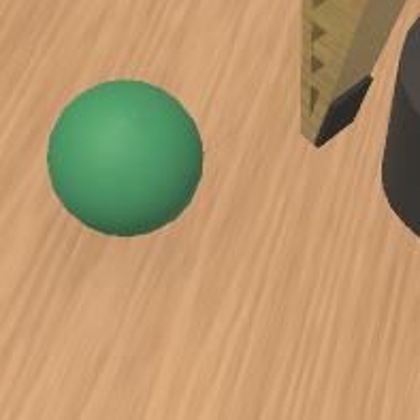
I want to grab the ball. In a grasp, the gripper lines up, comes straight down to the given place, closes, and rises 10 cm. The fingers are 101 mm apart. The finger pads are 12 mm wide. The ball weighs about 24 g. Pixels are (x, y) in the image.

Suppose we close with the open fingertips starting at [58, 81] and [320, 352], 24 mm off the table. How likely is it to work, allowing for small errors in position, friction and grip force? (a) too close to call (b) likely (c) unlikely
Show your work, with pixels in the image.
Way in: clear.
The fingers overlap it by 19 mm from their tips.
Width at the pads: 42 mm
Once gripped, the pads press on it about 10° from head-on.
Weight: about 24 g
Center of mass: [124, 157], 0 mm horizontally from the middle of where it's gripped
The pads can hold that.
Answer: b
